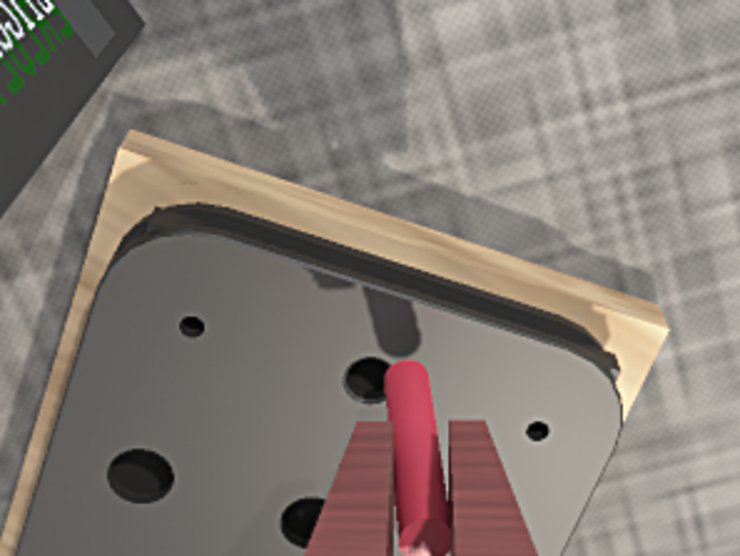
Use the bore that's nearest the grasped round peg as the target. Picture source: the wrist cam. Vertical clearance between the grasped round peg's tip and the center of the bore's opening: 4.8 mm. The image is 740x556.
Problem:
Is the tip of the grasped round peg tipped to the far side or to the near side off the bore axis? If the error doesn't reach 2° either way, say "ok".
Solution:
ok
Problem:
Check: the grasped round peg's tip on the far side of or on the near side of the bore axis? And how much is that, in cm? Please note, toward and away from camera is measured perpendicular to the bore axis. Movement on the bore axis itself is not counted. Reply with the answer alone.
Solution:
0.30 cm to the near side
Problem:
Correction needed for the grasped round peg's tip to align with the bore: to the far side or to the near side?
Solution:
Far side
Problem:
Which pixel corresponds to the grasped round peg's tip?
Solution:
(406, 379)
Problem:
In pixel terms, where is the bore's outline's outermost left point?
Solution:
(346, 380)
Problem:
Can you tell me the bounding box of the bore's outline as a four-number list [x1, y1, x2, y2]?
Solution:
[346, 360, 394, 401]
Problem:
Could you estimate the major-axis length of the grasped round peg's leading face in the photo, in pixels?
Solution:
45
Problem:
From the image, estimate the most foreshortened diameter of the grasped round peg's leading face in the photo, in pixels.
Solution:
38
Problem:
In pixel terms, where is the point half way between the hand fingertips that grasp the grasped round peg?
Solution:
(421, 464)
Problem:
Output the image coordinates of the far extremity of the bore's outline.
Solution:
(370, 401)
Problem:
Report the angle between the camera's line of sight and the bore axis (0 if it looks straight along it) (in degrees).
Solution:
30
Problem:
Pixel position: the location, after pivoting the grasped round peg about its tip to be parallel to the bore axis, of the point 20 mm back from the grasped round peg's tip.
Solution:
(408, 468)
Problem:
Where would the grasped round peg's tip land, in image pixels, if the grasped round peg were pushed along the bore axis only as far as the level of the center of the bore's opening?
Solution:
(406, 360)
